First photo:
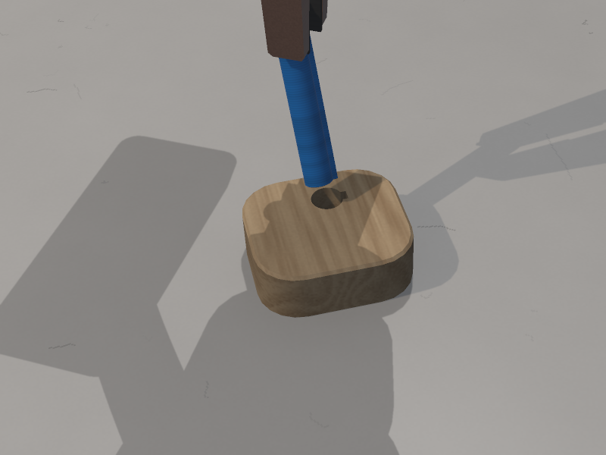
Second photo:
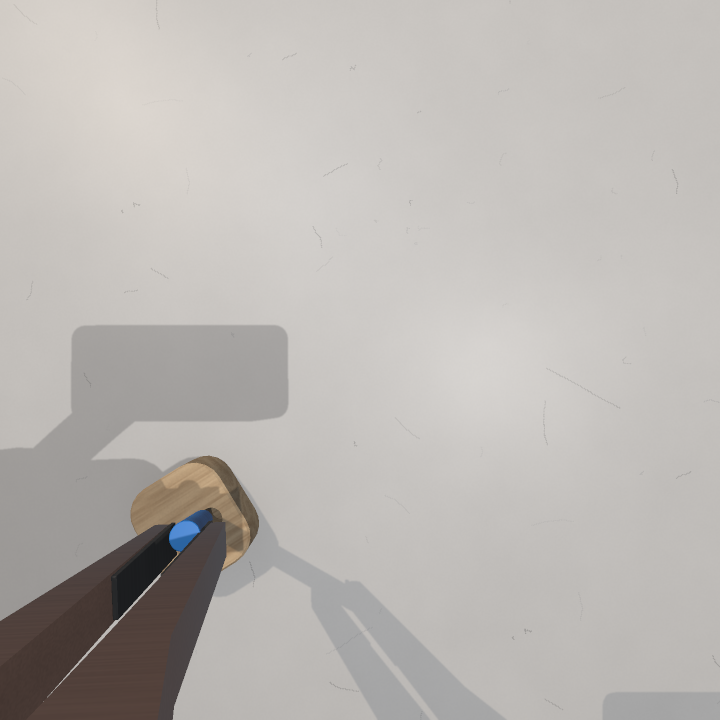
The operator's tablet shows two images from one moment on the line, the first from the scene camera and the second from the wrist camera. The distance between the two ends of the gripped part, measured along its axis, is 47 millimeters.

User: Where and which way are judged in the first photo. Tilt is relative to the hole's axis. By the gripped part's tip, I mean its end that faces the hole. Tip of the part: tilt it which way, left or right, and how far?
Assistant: 8° to the left

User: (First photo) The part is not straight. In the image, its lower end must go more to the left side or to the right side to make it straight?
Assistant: left

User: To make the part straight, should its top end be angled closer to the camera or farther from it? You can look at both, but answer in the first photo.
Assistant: It should be angled closer to the camera.

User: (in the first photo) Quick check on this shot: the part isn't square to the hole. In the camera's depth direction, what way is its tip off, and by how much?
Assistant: Toward the camera, 20°
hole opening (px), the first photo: (327, 198)
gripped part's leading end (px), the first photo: (319, 182)
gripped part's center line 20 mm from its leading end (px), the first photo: (304, 108)
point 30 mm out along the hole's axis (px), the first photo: (322, 105)
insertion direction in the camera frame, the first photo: [0.05, 0.73, 0.68]
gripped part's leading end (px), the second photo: (201, 520)
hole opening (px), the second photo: (211, 519)
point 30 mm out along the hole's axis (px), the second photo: (174, 554)
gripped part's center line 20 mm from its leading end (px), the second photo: (195, 526)
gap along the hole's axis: 6.1 mm
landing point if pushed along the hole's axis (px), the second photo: (208, 514)
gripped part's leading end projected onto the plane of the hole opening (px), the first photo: (320, 199)
